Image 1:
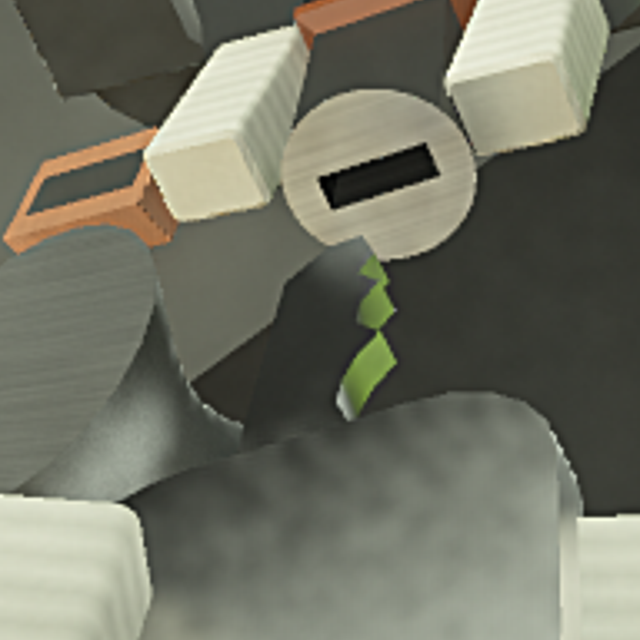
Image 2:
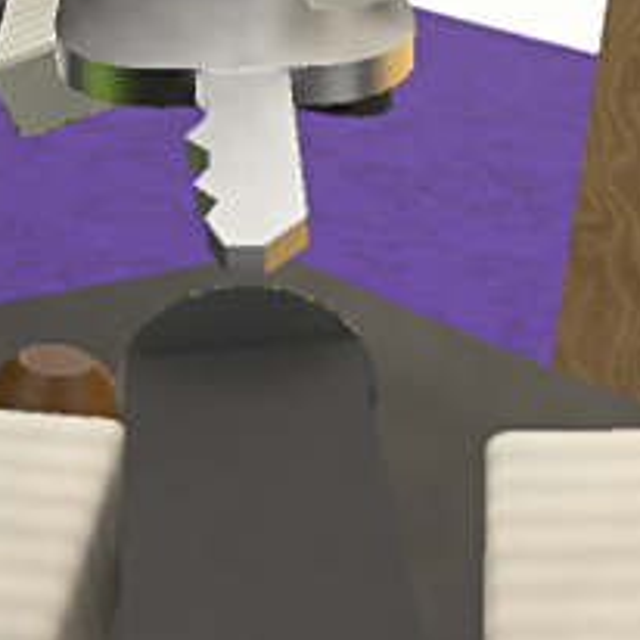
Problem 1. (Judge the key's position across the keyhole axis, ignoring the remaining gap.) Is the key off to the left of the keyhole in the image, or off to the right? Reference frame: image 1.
It's off to the left.
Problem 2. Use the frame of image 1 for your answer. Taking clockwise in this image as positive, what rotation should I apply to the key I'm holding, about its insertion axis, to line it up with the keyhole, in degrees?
+2°
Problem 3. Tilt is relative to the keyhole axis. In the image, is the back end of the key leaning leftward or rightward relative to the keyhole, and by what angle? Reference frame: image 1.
Leftward, 2°
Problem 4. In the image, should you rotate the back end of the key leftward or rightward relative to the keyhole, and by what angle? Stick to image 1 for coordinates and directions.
Rightward, 2°
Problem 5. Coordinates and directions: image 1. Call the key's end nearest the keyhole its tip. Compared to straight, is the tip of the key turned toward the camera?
No
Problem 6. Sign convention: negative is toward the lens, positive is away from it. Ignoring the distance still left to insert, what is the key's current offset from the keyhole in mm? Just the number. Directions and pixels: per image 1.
-0.6
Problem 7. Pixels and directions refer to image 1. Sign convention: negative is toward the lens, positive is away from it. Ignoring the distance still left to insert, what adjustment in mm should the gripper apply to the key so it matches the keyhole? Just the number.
0.6
